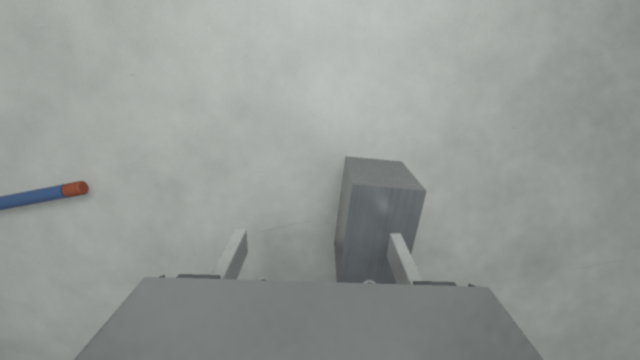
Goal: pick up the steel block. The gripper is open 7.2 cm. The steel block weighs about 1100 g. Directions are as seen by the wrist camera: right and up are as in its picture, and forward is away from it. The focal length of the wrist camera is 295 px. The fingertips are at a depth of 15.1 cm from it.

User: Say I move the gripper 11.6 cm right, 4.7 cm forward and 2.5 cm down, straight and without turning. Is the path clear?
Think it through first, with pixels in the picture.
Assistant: Path of the gripper's tip: [317, 243] to [490, 265]
Height above the table: 6.3 cm to 2.7 cm
After 5.5 cm, a finger hits the steel block at [341, 265].
Answer: No

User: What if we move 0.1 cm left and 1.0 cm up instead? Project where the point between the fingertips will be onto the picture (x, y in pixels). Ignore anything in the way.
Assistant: [315, 223]

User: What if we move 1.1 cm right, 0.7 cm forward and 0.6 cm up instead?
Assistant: [338, 229]

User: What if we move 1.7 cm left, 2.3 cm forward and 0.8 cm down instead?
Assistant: [288, 248]
